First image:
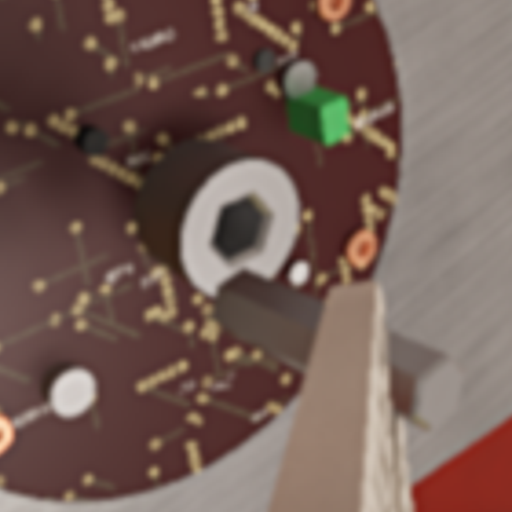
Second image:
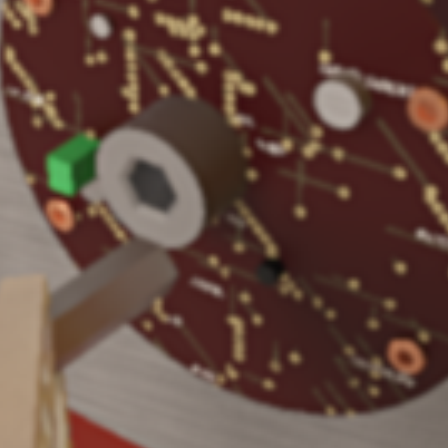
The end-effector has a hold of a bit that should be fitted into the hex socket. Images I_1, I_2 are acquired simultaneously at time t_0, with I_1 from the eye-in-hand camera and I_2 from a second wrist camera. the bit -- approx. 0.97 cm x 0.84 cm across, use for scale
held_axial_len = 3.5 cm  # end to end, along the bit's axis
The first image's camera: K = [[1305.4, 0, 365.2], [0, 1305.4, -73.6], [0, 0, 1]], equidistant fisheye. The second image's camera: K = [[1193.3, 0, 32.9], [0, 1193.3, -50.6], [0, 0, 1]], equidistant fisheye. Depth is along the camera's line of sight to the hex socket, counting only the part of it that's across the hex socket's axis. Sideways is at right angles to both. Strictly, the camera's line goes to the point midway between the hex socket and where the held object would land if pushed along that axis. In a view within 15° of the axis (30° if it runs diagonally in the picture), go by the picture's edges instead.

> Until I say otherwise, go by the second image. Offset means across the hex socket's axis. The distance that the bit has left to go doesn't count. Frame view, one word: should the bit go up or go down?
up

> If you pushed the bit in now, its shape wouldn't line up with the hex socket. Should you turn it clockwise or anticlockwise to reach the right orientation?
Turn it clockwise.

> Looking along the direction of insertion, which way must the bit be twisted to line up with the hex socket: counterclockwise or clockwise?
clockwise

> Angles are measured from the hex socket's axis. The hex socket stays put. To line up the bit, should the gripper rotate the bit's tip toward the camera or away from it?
Rotate the tip 3° away from the camera.

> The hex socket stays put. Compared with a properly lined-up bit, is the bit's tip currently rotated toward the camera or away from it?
The tip is rotated 3° toward the camera.

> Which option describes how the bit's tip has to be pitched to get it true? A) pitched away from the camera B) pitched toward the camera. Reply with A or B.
A

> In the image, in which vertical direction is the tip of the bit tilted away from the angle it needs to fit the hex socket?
Down

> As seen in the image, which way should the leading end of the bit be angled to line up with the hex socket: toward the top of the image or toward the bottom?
top

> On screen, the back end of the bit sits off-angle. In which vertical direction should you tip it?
Down

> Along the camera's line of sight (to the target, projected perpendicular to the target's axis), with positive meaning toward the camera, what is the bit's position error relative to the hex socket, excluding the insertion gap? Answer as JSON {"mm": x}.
{"mm": 8}
